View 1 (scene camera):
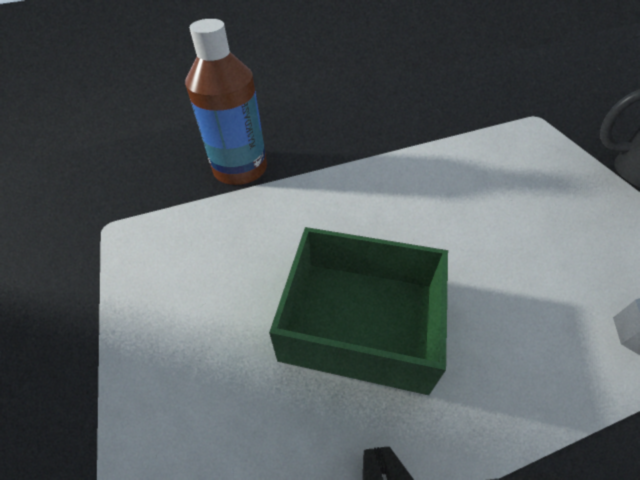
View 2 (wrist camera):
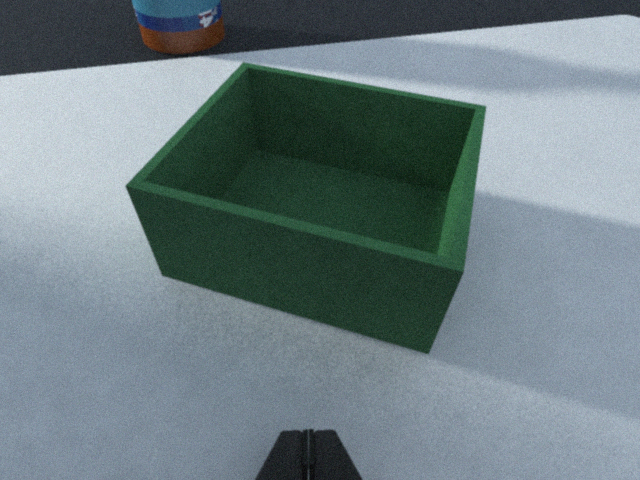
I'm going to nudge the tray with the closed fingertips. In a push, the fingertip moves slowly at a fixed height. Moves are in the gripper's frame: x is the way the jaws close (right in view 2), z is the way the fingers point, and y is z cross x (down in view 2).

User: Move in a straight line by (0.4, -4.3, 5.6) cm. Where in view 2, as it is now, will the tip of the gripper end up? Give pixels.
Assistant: (318, 260)

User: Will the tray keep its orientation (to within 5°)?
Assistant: Yes

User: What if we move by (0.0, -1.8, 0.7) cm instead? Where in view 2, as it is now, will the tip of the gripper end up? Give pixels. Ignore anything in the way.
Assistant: (308, 373)
